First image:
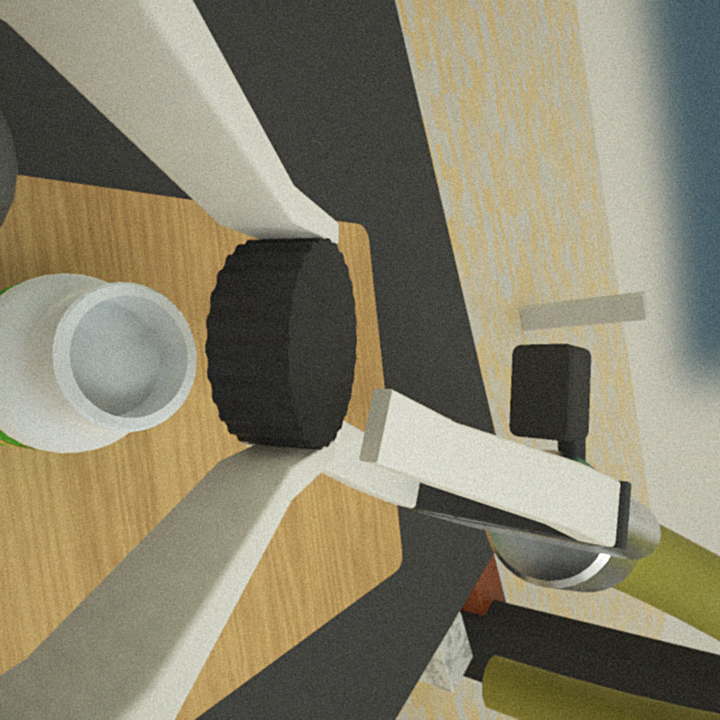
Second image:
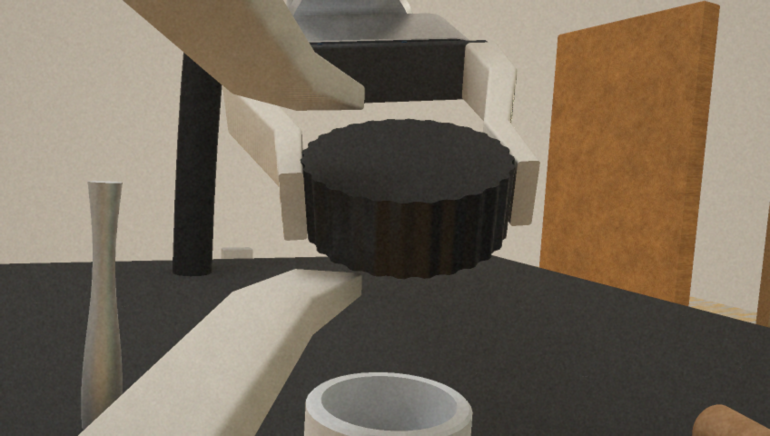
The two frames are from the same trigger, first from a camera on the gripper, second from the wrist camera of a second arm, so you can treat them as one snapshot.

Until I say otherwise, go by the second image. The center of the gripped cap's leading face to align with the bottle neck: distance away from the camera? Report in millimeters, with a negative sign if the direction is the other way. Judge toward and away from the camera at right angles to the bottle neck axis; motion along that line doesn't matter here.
6.6
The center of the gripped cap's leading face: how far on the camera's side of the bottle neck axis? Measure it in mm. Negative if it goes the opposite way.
6.6
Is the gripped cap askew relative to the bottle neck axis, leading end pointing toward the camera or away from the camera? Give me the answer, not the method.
Away
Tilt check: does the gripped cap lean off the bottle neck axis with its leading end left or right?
Right
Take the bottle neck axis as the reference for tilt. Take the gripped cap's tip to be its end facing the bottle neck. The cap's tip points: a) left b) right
b
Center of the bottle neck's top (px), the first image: (133, 356)
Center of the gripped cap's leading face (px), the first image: (259, 342)
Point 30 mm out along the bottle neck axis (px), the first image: (190, 350)
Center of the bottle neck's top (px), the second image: (389, 400)
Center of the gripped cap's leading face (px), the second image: (405, 221)
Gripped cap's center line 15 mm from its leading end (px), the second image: (406, 169)
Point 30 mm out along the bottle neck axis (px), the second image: (395, 294)
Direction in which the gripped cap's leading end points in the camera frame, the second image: [0.00, 0.88, 0.48]
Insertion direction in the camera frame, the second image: [-0.06, 0.99, 0.09]
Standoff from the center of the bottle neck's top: 50.8 mm
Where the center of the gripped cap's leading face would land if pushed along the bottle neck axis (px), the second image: (394, 410)
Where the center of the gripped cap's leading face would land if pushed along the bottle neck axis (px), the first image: (154, 354)
